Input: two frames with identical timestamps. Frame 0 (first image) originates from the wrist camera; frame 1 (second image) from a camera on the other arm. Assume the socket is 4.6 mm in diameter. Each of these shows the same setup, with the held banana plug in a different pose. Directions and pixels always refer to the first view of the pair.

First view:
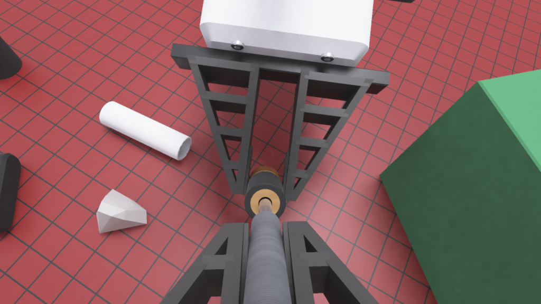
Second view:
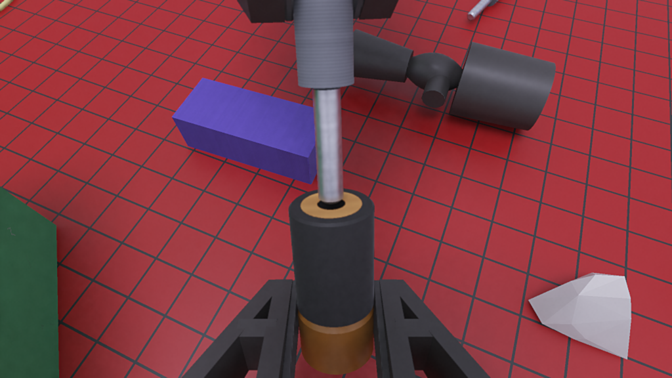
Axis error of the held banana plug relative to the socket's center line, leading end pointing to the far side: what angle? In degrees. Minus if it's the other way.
0
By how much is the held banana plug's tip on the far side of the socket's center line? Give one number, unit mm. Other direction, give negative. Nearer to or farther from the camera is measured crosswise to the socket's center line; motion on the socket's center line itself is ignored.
0
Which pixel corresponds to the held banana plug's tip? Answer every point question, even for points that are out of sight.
[265, 204]
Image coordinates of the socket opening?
[265, 203]

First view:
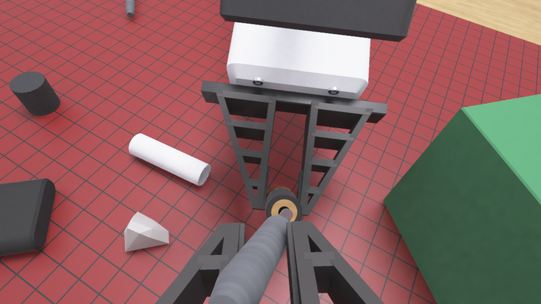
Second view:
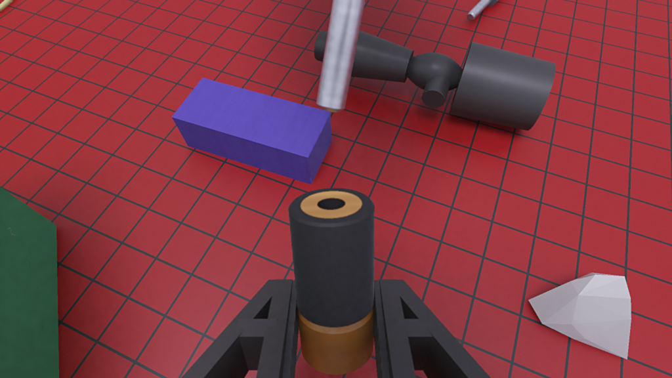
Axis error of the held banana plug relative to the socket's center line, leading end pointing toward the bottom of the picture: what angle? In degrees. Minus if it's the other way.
-2
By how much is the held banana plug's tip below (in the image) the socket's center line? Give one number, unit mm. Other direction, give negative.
-2
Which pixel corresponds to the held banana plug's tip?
[287, 214]
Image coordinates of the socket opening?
[284, 212]

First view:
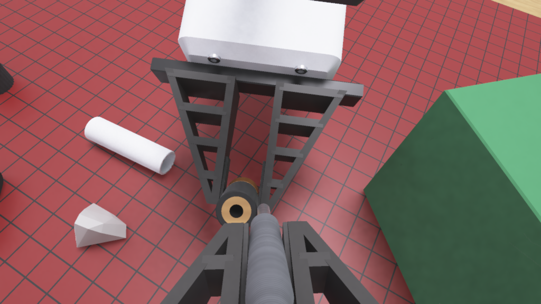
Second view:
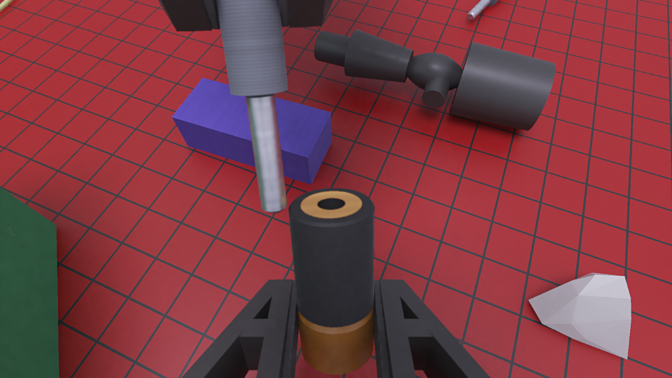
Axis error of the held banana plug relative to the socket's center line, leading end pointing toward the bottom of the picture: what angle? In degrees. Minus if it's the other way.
-1
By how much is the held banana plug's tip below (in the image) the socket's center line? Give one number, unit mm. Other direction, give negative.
-1
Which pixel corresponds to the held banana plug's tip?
[263, 209]
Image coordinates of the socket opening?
[236, 211]

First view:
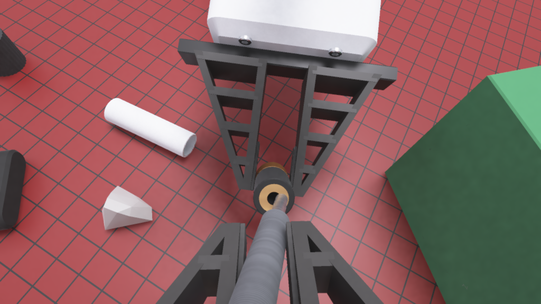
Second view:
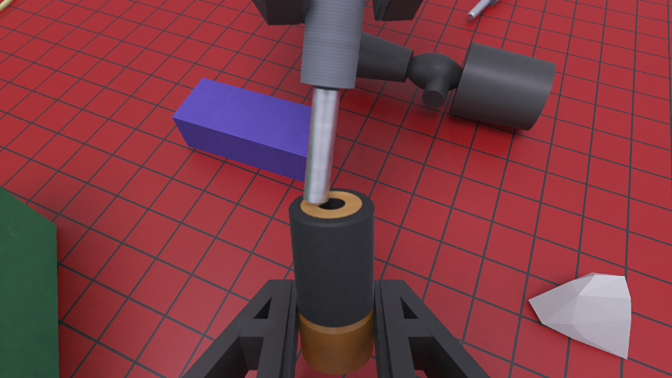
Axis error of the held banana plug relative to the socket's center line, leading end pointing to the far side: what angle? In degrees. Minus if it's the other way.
-2
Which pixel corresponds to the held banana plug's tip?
[281, 198]
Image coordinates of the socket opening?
[273, 198]

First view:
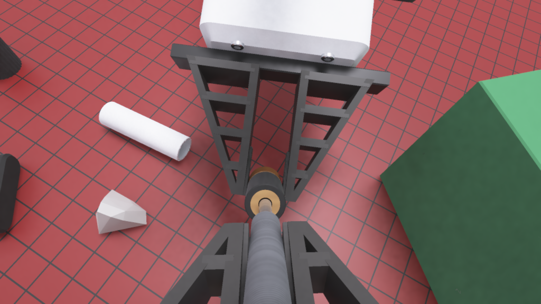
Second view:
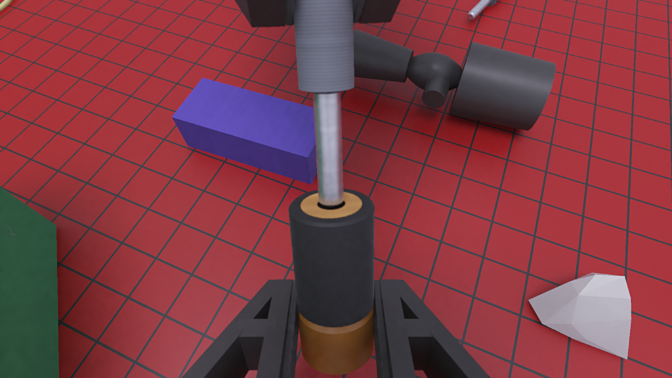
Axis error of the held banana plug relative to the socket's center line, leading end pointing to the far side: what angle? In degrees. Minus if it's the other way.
0
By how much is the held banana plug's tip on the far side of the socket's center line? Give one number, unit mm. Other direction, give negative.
0
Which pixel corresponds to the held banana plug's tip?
[265, 204]
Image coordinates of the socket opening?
[265, 204]
